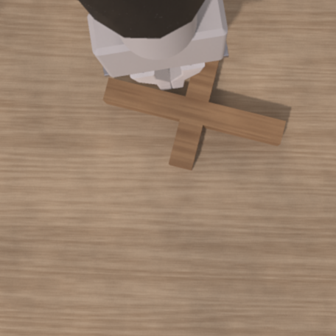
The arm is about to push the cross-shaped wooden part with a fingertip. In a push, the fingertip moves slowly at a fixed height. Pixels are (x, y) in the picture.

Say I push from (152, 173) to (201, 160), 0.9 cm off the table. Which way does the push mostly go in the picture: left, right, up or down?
right

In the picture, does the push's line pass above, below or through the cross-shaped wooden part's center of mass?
Below it

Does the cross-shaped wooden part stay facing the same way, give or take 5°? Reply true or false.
false
